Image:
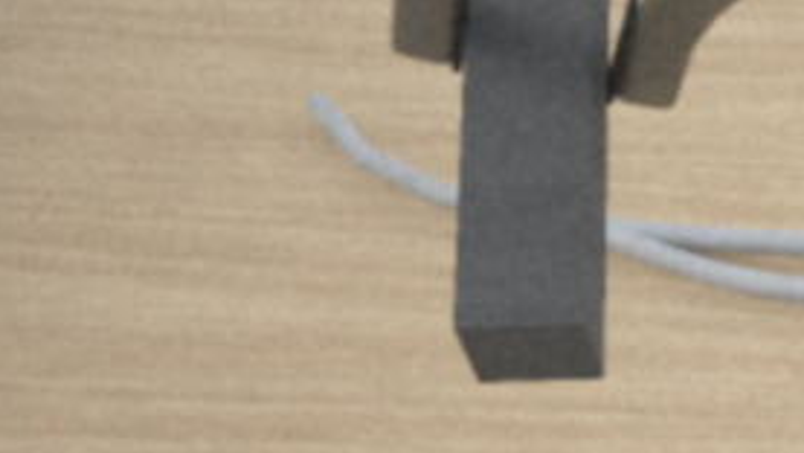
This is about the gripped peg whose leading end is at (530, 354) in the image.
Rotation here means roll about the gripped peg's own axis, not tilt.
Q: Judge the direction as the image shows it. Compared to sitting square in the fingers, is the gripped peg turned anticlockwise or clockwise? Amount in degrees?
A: Anticlockwise, 15°

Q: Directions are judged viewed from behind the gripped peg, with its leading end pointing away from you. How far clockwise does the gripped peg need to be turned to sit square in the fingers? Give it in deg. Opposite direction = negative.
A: -15

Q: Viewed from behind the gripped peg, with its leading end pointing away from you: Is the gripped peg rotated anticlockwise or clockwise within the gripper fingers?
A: Clockwise
